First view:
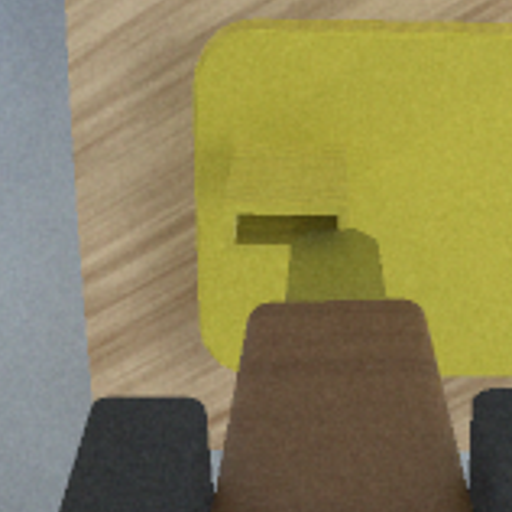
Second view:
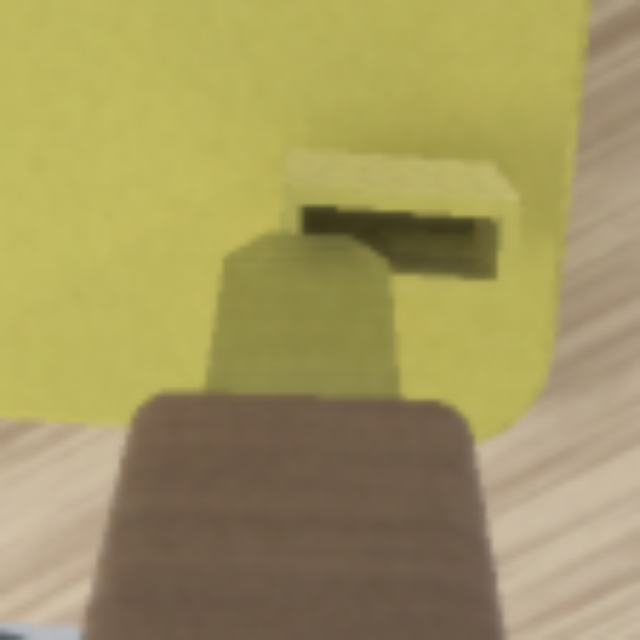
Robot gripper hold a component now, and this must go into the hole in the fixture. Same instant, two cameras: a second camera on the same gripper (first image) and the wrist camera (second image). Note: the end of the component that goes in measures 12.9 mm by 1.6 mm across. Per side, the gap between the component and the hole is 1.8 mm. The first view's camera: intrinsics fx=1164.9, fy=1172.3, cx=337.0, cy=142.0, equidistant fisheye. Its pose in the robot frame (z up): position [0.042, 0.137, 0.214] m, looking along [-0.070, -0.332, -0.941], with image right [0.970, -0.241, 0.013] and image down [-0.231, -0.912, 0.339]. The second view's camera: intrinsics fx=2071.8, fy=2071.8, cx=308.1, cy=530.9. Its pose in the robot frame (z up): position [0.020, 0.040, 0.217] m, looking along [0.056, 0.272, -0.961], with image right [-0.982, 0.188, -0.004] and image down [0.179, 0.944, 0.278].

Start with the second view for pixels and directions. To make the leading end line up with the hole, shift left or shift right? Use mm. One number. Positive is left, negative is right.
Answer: -7.5

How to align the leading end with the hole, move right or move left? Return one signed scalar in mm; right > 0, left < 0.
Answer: 7.5

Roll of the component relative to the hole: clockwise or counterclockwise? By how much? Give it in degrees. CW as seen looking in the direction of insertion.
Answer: 2 degrees counterclockwise

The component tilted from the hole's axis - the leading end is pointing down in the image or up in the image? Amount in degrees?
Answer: 9 degrees up

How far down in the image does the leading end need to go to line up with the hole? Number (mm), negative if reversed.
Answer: 0.5

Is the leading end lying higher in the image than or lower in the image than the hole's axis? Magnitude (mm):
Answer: 0.5 mm higher
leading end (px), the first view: (334, 231)
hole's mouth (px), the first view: (286, 229)
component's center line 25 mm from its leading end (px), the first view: (335, 280)
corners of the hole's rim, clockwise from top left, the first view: (233, 214), (339, 215), (338, 245), (234, 243)
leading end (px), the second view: (307, 238)
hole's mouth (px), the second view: (398, 243)
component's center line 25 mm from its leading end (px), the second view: (304, 342)
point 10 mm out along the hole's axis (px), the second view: (403, 261)
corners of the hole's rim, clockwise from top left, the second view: (301, 204), (501, 219), (495, 281), (296, 266)
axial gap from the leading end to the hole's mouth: 0.6 mm
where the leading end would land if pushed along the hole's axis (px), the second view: (307, 236)
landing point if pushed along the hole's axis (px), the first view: (334, 230)
